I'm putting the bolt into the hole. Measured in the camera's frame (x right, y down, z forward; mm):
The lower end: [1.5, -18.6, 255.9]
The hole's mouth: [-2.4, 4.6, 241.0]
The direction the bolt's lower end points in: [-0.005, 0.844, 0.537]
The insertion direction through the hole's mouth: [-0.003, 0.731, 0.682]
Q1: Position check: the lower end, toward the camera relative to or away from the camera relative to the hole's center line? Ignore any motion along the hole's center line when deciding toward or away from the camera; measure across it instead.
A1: Away

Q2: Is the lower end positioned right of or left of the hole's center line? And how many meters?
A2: Right, 0.0038 m

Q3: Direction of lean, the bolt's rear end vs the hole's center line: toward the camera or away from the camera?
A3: Away
